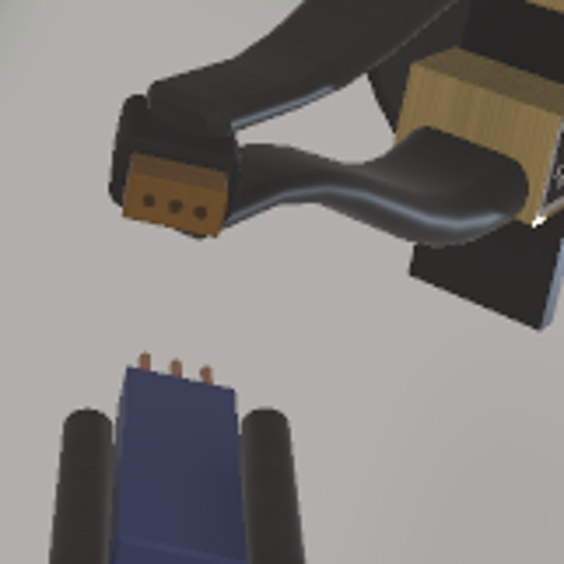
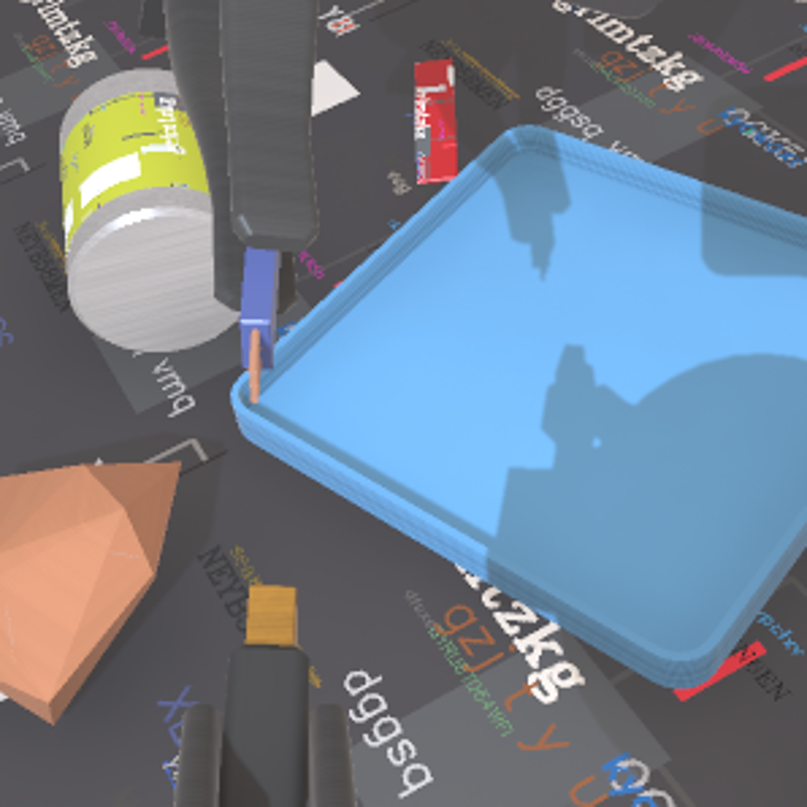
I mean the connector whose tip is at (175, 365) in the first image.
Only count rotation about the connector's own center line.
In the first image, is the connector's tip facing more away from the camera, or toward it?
away

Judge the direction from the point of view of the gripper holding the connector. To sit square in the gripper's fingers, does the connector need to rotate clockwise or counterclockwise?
counterclockwise

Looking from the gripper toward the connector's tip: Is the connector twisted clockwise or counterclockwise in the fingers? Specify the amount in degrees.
13 degrees clockwise

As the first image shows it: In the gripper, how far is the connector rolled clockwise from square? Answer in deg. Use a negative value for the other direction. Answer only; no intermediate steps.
13
